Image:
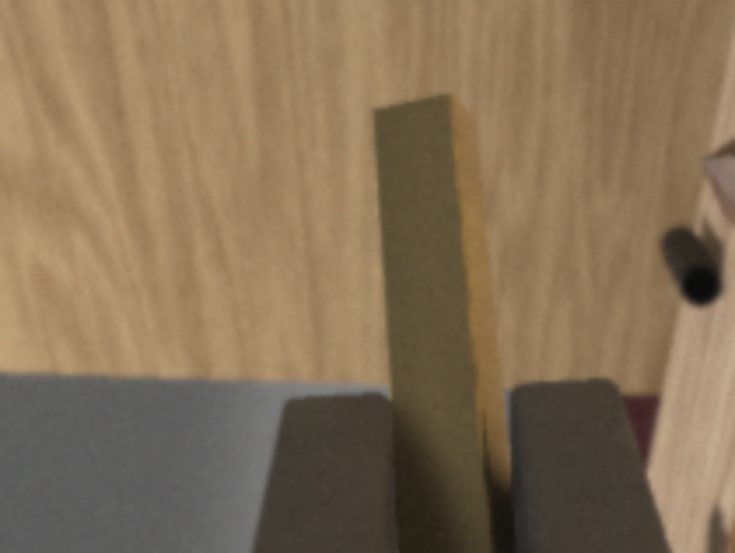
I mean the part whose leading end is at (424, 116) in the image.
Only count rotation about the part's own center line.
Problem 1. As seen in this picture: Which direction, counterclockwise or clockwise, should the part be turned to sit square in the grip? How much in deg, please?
clockwise, 17 deg

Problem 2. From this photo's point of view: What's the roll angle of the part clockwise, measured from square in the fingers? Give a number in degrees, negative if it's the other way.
-17

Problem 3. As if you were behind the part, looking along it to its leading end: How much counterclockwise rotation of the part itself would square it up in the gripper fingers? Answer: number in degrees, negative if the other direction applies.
-17

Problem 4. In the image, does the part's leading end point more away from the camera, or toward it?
away
